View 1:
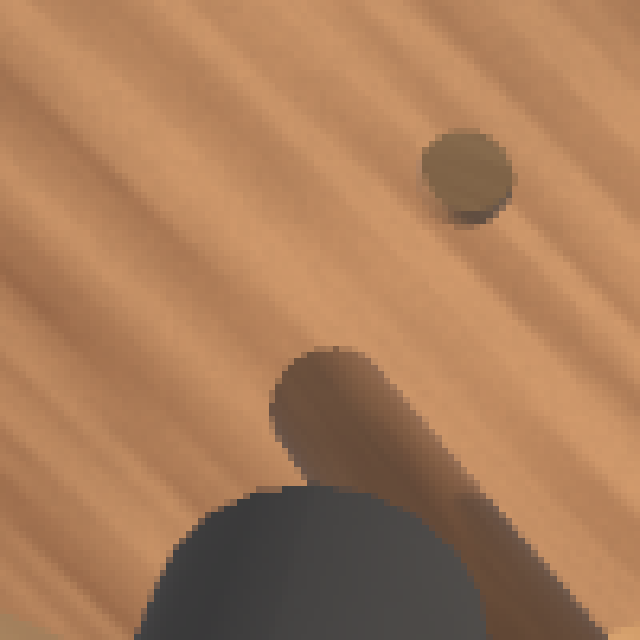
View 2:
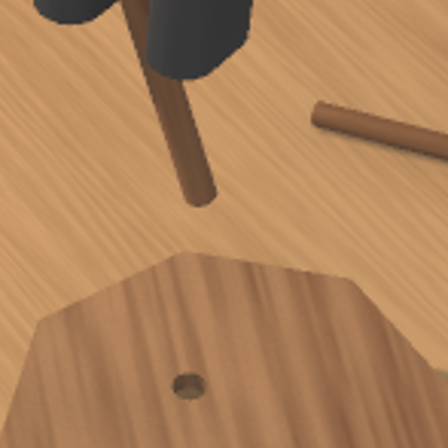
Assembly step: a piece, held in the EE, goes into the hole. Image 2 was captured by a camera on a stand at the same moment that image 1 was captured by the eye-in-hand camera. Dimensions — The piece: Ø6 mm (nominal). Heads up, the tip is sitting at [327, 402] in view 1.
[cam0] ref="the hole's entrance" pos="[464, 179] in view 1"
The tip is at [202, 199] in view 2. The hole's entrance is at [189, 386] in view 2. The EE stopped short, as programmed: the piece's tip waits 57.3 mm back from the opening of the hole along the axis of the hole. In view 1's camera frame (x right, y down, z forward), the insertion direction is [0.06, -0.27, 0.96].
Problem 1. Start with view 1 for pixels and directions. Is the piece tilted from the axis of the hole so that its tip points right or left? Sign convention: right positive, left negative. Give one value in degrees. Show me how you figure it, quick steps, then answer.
Tip at [327, 402]
20 mm back along its center line: [435, 545]
If it were straight, that would be at [267, 544]
The difference has a component of 164.4 px right
At about 23.93 px/mm, that's 164.4 / 23.93 = 6.9 mm
Its back end leans asin(6.9 / 20) = 20° that way, so its tip points left
=> -20

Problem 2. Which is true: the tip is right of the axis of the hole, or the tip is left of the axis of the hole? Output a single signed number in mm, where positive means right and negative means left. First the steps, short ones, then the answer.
Tip at [327, 402], hole at [464, 179]
Gap along the axis ≈ 57.3 mm
Pushed straight in, it lands at [429, 157]
Its miss has a component of 35.3 px left
Scale that way ≈ 14.4 px/mm
Offset = 35.3 / 14.4 = 2.5 mm
=> -2.5

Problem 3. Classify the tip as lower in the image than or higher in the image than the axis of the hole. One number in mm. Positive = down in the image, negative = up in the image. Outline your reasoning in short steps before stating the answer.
Tip at [327, 402], hole at [464, 179]
Gap along the axis ≈ 57.3 mm
Pushed straight in, it lands at [429, 157]
Its miss has a component of 21.3 px up in the image
Scale that way ≈ 14.13 px/mm
Offset = 21.3 / 14.13 = 1.5 mm
=> -1.5
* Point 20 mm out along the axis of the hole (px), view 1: [441, 248]
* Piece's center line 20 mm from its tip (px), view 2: [172, 108]
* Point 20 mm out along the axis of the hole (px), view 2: [191, 321]
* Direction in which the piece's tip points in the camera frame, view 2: [0.26, 0.78, 0.57]
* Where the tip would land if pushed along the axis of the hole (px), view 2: [195, 396]

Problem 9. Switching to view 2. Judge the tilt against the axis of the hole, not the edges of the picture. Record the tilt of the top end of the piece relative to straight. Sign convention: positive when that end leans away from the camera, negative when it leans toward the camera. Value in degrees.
12°

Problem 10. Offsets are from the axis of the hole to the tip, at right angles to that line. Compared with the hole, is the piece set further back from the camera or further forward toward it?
Further forward
